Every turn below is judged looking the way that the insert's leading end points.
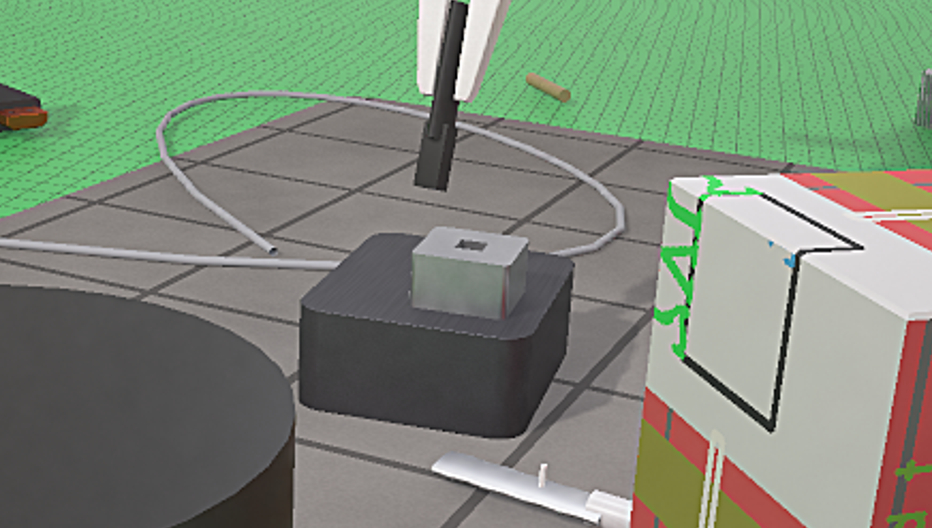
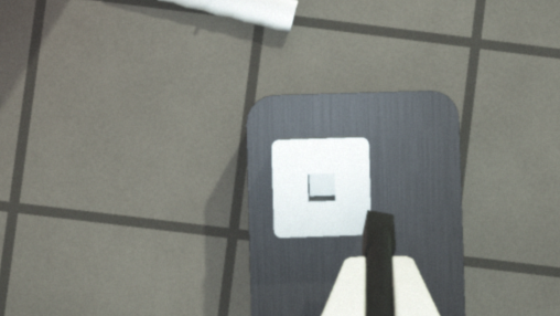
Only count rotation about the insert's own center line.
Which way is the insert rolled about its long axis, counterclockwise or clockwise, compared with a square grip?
Clockwise
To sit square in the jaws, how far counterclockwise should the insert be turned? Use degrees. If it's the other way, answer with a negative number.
12
